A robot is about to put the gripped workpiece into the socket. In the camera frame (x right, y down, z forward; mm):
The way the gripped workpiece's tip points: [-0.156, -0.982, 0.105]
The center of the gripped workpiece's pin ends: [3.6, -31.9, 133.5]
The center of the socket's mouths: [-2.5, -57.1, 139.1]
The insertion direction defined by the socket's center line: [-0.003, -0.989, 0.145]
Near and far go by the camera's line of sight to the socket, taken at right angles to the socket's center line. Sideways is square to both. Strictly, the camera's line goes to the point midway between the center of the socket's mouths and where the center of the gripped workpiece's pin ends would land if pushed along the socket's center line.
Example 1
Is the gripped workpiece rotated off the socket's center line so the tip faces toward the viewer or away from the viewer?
toward
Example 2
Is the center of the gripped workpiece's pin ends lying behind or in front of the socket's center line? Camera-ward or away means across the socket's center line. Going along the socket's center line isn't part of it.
in front
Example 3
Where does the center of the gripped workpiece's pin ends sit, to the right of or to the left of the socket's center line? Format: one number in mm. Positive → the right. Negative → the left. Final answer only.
6.0
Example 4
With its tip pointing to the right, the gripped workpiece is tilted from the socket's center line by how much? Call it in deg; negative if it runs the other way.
-9
